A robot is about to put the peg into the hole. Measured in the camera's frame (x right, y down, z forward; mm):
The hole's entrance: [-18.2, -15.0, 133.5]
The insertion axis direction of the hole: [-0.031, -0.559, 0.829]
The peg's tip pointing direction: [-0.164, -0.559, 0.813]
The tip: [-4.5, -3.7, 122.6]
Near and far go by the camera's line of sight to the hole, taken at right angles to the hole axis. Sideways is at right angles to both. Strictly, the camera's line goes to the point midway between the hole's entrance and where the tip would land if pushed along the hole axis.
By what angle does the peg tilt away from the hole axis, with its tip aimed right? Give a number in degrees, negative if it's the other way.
-8
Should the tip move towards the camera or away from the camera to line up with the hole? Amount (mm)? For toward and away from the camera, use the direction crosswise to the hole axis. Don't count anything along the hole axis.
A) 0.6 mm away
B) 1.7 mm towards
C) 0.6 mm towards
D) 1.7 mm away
B
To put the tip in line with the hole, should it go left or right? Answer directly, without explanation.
left
